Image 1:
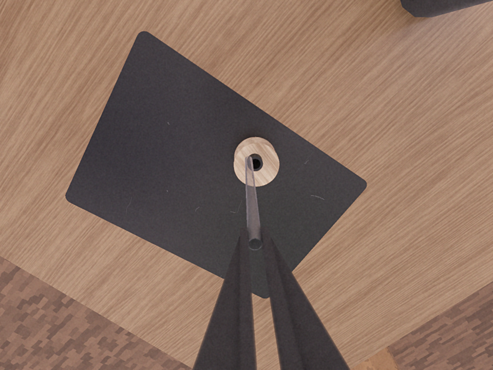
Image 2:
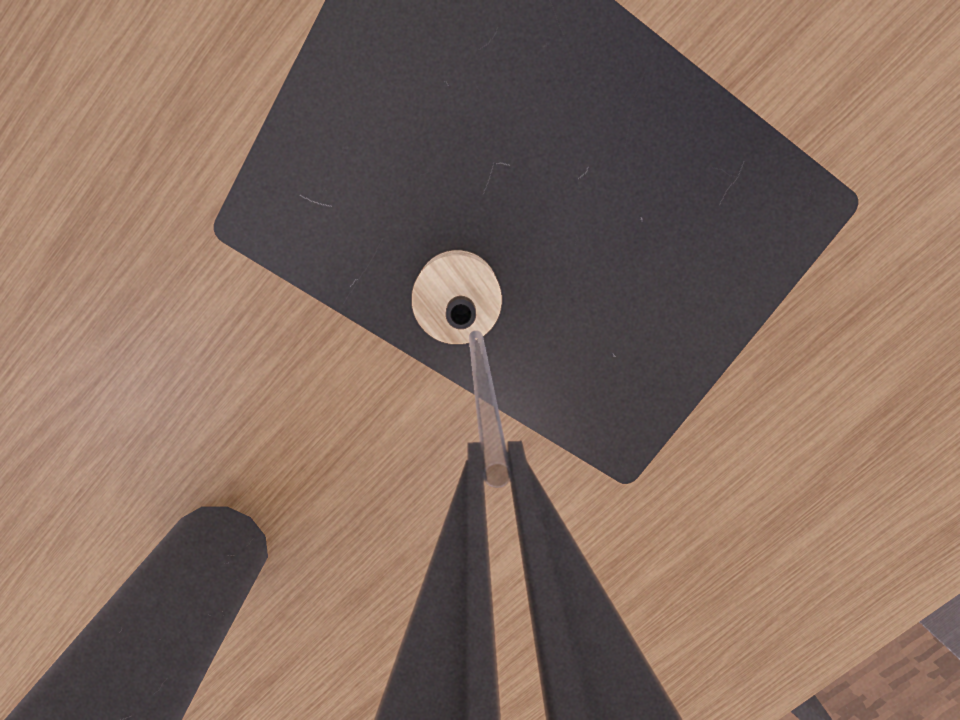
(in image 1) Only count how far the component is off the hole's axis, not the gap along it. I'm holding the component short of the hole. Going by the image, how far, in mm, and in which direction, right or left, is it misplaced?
7 mm, left
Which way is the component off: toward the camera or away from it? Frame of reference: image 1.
Toward the camera, 11 mm.
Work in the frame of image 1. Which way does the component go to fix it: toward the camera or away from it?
Away from the camera, 11 mm.
